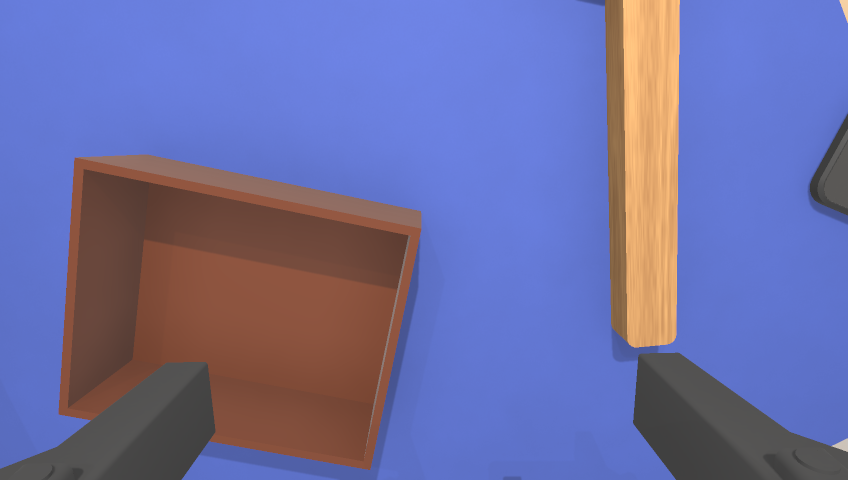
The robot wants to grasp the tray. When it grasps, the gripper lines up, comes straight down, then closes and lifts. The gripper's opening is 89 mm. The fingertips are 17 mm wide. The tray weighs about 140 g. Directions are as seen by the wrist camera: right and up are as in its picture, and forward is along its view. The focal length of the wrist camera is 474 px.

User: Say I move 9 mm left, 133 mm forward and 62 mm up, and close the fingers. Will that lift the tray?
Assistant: No

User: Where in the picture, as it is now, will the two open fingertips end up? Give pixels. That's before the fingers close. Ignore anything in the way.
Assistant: (314, 180) and (495, 177)

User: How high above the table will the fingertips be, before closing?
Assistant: 18 mm

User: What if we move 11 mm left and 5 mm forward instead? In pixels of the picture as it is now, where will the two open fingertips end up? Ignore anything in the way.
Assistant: (172, 390) and (575, 382)

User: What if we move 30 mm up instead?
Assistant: (212, 255) and (636, 247)

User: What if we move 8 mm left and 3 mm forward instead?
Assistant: (183, 393) and (594, 385)
